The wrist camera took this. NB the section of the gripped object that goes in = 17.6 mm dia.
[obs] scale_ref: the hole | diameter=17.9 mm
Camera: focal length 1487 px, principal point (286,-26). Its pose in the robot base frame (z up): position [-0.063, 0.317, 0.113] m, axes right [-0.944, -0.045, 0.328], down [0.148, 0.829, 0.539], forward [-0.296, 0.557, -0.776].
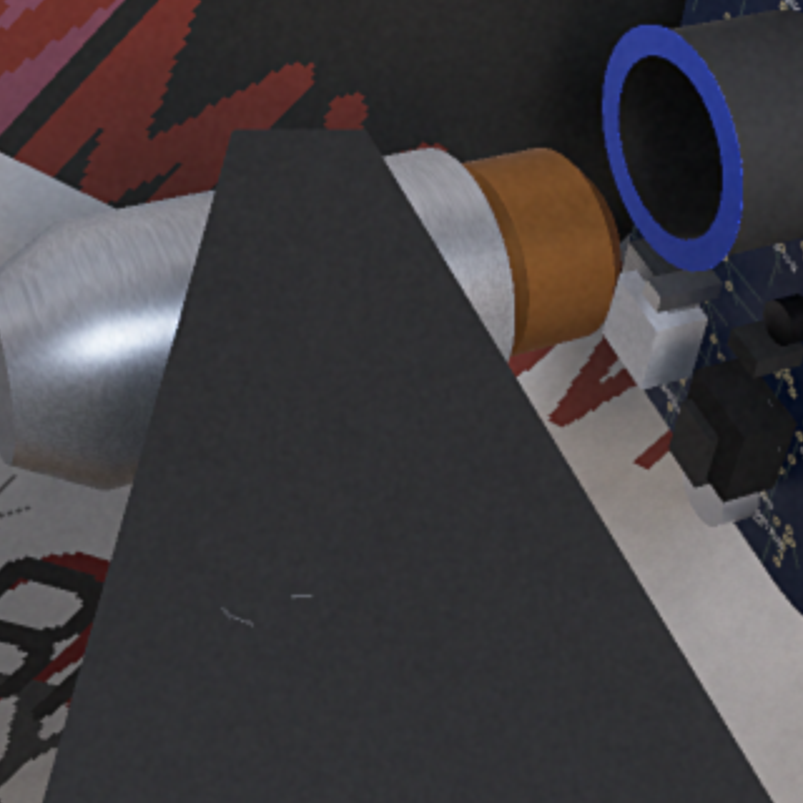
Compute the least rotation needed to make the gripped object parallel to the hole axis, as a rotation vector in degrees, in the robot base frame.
[0, 4, 4]
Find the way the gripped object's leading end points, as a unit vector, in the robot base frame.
[-1.00, 0.07, -0.07]
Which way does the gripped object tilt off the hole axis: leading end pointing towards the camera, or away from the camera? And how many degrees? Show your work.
If it were straight, the gripped object would be seen about 64° from end-on
It's seen about 58° from end-on
Its tail end leans 64 - 58 = 6° towards the camera, so its leading end points away from the camera
Answer: away, 6 degrees
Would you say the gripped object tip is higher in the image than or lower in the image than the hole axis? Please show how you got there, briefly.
Leading end at (580,236), hole at (667,147)
Gap along the axis ≈ 11.1 mm
Pushed straight in, it lands at (684,213)
Its miss has a component of 68.0 px down in the image
Scale that way ≈ 10.69 px/mm
Offset = 68.0 / 10.69 = 6.4 mm
Answer: lower
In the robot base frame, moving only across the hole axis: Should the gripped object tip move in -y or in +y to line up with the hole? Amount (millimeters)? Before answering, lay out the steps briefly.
Move down in the image ≈ -6.4 mm, along [0.00, 0.68, 0.73]
Move away from the camera ≈ -0.1 mm, along [0.00, 0.73, -0.68]
y: -6.4 × 0.68 + -0.1 × 0.73 = -4.4 mm
Answer: -y, 4.4 mm
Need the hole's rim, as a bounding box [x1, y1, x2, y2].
[618, 55, 723, 239]
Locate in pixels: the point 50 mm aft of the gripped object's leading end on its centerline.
(56,359)
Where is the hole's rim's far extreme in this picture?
(623,158)
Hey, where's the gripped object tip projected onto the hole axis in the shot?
(564,168)
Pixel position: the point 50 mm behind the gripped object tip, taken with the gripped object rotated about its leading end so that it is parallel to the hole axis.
(46,357)
